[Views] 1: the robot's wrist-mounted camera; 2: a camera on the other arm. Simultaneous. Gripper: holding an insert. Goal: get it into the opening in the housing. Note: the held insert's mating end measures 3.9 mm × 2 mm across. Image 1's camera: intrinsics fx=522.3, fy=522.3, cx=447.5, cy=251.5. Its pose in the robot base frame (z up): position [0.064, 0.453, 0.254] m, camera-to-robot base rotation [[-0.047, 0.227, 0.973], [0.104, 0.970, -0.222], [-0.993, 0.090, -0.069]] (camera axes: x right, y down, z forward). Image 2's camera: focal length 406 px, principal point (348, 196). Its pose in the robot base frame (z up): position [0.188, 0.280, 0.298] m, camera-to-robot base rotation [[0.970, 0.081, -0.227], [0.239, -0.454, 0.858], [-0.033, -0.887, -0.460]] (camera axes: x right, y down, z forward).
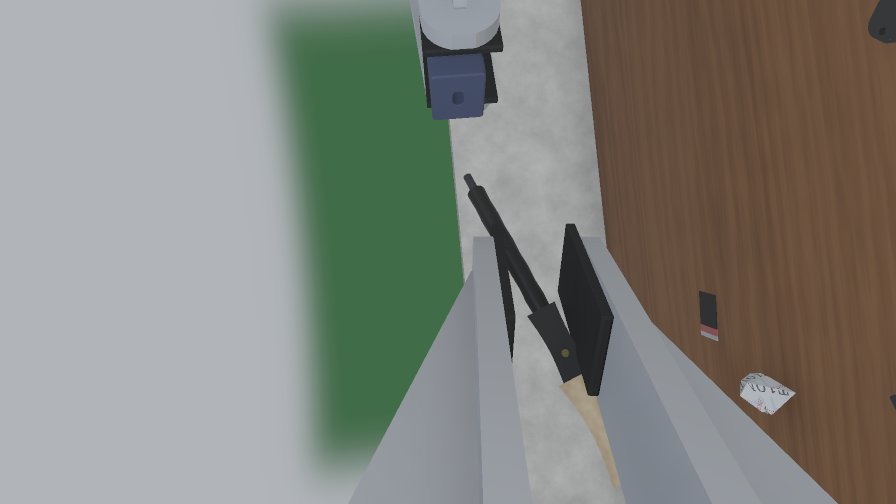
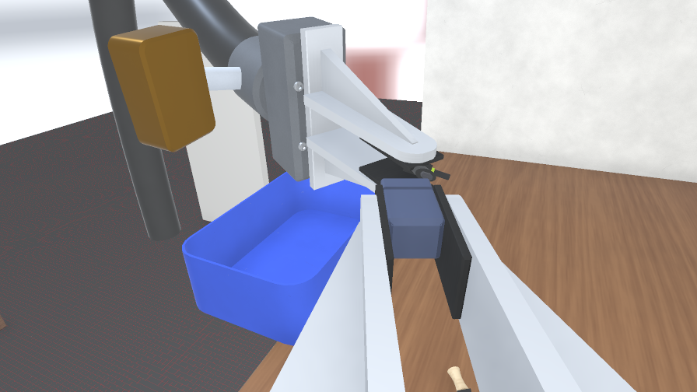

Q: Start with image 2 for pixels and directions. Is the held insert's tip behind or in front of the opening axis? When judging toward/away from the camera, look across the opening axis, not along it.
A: behind
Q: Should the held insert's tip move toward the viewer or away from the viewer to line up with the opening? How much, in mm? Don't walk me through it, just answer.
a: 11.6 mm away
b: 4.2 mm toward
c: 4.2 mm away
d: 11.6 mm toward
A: b
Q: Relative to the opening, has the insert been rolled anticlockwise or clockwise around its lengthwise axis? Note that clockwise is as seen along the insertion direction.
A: anticlockwise
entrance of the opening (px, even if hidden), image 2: (403, 196)
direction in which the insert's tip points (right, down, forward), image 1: [-0.43, -0.84, 0.34]
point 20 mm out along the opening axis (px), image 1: (466, 167)
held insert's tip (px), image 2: (427, 176)
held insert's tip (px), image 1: (467, 177)
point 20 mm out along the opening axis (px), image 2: (397, 168)
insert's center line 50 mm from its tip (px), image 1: (573, 366)
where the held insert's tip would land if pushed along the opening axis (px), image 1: (461, 126)
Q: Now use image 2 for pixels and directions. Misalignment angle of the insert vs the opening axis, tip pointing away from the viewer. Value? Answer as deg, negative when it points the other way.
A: -21
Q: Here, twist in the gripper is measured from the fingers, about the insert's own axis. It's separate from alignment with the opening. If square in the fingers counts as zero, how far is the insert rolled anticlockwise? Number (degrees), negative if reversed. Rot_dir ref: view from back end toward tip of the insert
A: +16
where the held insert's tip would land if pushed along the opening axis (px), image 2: (435, 198)
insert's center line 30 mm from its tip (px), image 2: (419, 169)
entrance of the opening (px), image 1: (458, 98)
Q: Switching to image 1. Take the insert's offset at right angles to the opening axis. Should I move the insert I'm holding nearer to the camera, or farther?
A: I should move it nearer.
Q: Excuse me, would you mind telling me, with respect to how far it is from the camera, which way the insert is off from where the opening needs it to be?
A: Too far from the camera
